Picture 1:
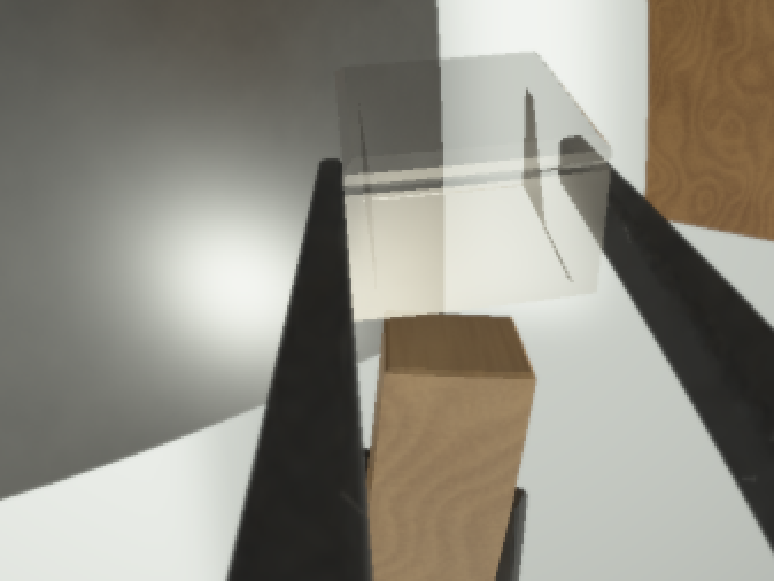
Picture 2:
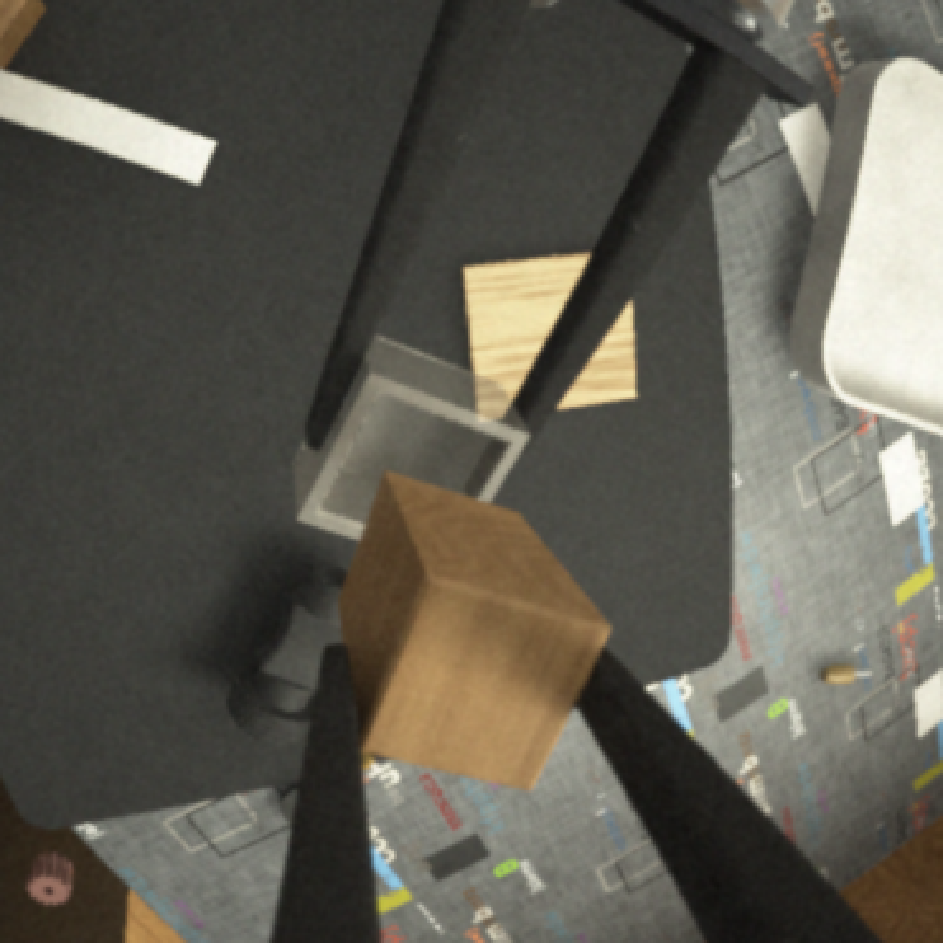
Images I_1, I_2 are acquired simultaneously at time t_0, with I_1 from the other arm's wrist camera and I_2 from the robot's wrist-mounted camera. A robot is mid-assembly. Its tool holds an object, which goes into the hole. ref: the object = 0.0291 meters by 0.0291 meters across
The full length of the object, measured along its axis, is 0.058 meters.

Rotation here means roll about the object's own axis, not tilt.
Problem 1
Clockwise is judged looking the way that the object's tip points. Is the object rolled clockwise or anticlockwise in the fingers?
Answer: Clockwise
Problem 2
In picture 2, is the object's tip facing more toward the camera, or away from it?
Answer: Away
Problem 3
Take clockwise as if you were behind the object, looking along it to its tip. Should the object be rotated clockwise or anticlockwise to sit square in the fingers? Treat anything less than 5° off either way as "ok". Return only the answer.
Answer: Anticlockwise
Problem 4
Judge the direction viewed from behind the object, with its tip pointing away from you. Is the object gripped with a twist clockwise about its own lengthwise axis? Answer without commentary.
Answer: Yes
